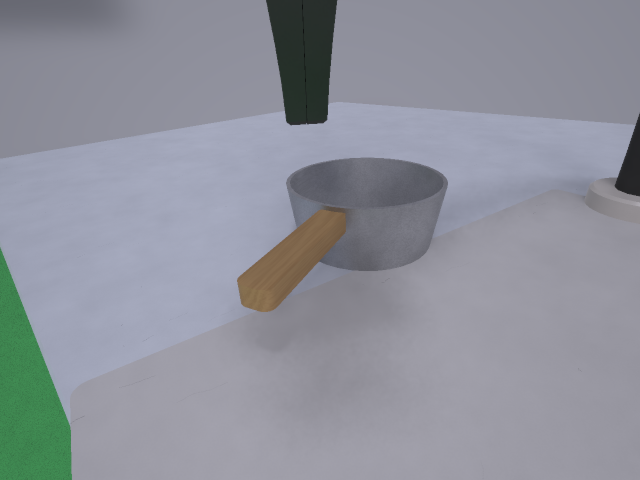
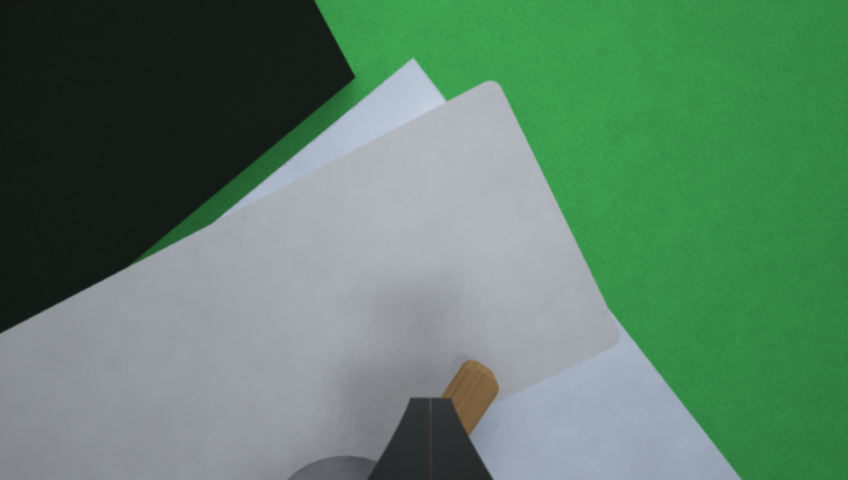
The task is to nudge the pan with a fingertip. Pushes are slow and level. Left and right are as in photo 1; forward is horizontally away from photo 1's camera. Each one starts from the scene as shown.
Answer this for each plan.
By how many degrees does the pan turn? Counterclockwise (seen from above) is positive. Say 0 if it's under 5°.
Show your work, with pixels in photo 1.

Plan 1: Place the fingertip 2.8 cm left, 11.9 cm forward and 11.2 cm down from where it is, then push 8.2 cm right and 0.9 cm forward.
Center of mass: (361, 218)
Path: (283, 244) to (384, 235)
Looking along the push, its line passes 4.3 cm right of the center of mass.
Pushing on the right turns it counterclockwise.
Answer: 38

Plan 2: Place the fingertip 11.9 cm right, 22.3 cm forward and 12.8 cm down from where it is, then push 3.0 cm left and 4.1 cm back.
Center of mass: (361, 218)
Path: (431, 206) to (412, 224)
Looking along the push, its line passes 3.3 cm left of the center of mass.
Pushing on the left turns it clockwise.
Answer: -16

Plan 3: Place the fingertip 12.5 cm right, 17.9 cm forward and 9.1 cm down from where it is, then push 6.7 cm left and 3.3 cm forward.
Center of mass: (361, 218)
Path: (455, 187) to (376, 179)
Looking along the push, its line passes 4.6 cm right of the center of mass.
Pushing on the right turns it counterclockwise.
Answer: 32

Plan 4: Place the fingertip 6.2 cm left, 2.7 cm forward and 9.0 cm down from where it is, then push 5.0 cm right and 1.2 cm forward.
Center of mass: (361, 218)
Path: (202, 293) to (297, 277)
Looking along the push, its line passes 11.4 cm right of the center of mass.
Pushing on the right turns it counterclockwise.
Answer: 12
